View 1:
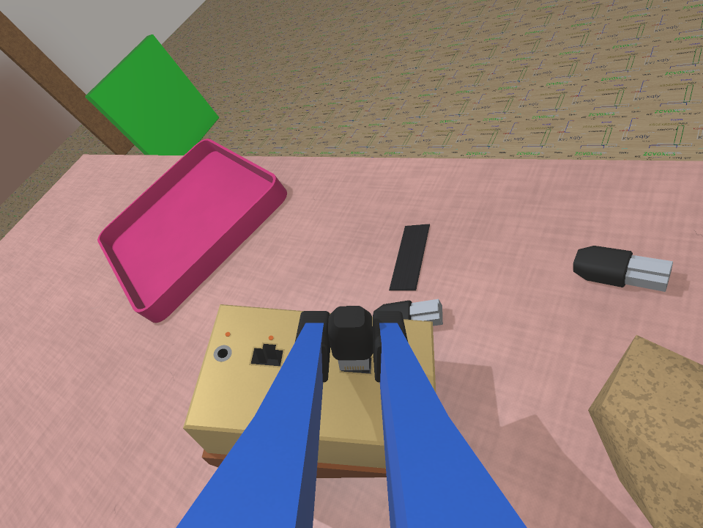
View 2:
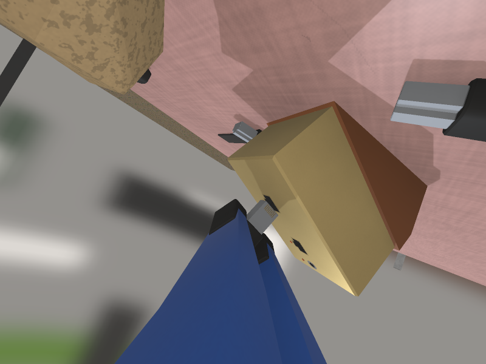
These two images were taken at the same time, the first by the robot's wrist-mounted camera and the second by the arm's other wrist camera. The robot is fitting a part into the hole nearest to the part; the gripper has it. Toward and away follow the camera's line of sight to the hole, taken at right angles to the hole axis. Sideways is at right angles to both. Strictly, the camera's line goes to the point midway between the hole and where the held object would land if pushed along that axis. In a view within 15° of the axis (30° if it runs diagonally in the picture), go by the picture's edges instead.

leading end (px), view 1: (354, 362)
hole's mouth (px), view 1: (356, 364)
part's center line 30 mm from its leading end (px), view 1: (350, 325)
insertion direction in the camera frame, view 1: [-0.03, 0.59, 0.80]
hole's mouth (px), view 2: (271, 203)
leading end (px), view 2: (269, 207)
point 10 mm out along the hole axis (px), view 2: (259, 215)
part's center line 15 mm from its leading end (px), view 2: (251, 226)
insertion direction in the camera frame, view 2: [0.73, -0.62, 0.29]
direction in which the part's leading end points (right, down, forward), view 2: [0.68, -0.69, 0.26]
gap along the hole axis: 2 mm
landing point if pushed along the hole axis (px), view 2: (272, 204)
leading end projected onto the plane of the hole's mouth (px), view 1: (354, 364)
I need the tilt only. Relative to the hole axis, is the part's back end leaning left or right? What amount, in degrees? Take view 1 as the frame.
left, 5 degrees
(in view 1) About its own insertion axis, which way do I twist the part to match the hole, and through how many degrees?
Clockwise, through 4 degrees.
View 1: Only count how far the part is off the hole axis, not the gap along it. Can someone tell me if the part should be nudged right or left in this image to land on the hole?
It should be nudged right.
